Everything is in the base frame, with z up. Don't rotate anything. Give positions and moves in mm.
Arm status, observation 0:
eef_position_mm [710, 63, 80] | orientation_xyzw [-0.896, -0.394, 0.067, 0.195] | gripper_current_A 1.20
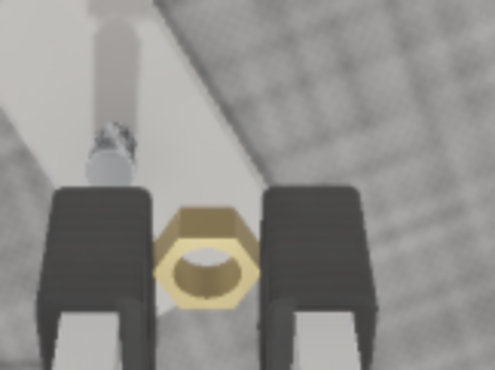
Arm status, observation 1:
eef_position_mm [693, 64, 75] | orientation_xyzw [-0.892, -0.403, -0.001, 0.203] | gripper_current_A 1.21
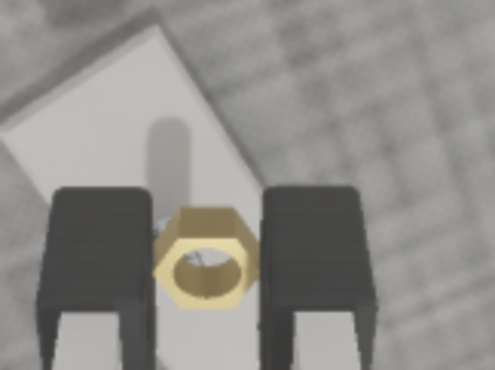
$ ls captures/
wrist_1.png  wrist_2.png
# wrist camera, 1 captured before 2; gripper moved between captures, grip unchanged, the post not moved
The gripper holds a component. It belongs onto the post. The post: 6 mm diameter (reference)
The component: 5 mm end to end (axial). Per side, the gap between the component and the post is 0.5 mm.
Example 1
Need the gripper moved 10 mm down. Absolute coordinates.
[693, 64, 65]

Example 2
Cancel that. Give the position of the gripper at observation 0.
[710, 63, 80]

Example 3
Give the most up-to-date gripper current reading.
1.21 A
